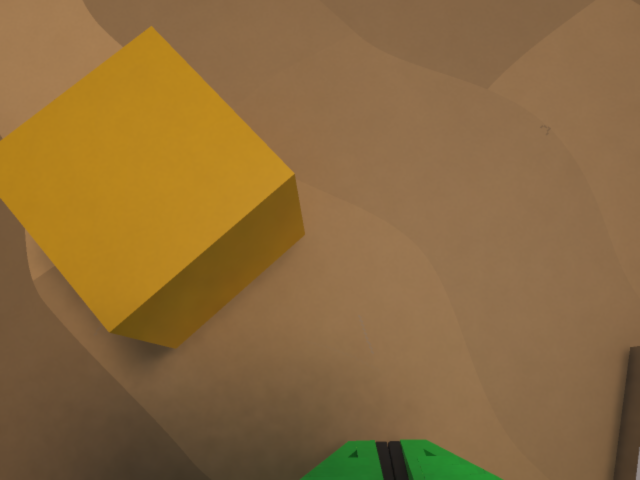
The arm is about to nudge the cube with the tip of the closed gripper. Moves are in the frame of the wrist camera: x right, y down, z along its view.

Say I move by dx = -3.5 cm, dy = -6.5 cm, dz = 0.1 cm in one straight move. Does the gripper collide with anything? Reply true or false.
true
